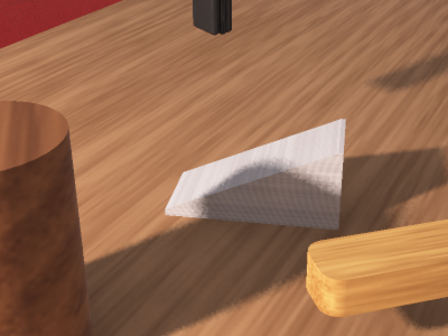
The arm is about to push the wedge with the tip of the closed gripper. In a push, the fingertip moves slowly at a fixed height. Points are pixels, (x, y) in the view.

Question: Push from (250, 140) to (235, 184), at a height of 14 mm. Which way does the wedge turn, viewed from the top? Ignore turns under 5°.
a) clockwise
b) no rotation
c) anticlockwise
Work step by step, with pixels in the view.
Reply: In the view, it goes mostly down.
The center of mass is at (279, 179).
The push's line passes left of the center of mass.
Pushing down, left of the center of mass, turns it counterclockwise.
Answer: c
